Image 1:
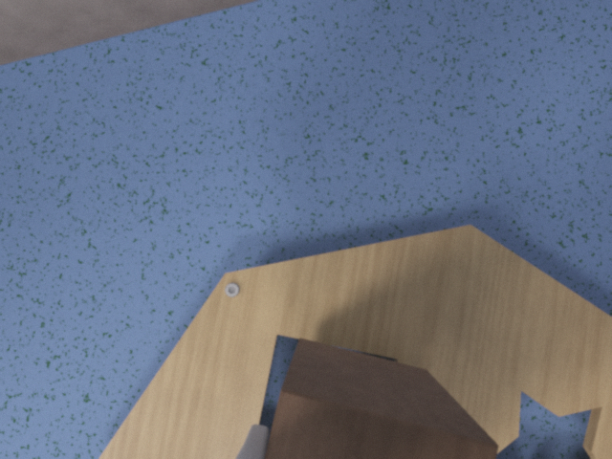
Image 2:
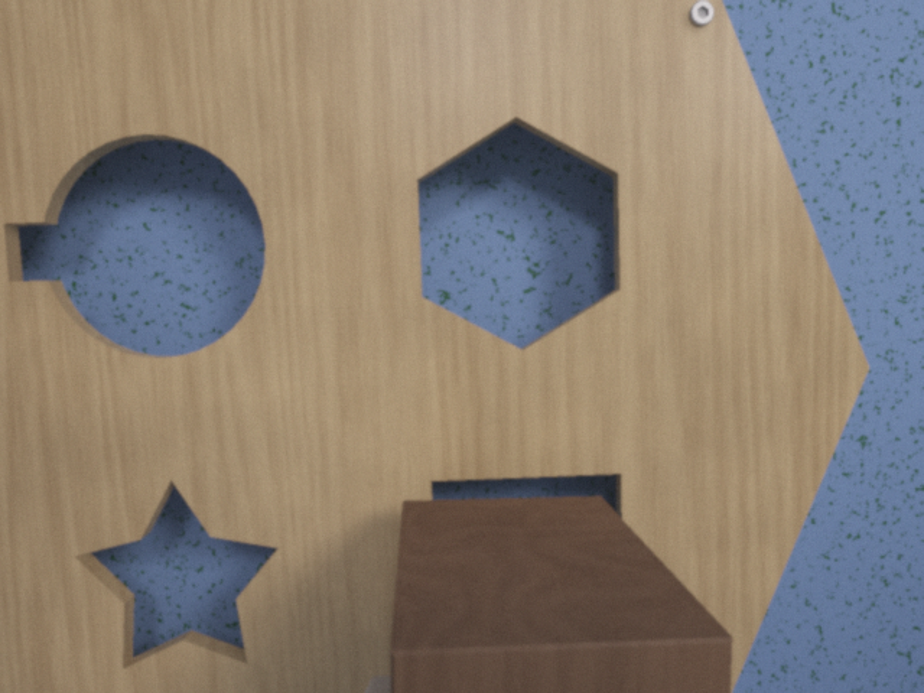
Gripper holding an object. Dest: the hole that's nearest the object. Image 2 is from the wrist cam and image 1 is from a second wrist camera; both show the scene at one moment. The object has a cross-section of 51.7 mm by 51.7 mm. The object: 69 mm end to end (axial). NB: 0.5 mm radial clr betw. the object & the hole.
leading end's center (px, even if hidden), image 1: x=348, y=417
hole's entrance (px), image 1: x=325, y=409
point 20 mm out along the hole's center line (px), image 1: x=328, y=428
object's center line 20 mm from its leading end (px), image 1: x=351, y=439
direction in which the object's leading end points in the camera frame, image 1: [0.05, 0.09, 0.99]
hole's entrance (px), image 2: x=528, y=569
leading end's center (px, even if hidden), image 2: x=502, y=593
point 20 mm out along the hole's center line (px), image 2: x=538, y=605
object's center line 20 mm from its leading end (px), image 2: x=513, y=635
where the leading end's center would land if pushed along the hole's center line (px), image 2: x=499, y=577
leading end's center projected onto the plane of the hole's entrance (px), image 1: x=345, y=408
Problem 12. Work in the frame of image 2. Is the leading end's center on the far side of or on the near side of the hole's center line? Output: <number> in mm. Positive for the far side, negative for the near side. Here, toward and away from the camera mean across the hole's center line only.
+0.2
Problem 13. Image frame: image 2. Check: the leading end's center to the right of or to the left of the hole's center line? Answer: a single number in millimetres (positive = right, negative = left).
-8.5
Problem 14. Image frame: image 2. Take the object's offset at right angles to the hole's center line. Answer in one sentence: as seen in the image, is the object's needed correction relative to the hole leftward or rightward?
Its needed correction is rightward.
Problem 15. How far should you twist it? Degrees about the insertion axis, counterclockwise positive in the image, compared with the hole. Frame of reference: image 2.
+2
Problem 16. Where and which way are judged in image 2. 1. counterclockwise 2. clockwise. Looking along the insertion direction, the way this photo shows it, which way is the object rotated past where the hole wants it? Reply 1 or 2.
2
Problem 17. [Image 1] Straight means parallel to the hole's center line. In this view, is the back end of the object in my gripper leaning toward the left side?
Yes
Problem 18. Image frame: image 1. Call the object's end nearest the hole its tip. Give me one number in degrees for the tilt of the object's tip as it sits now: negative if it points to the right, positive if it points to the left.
-3°
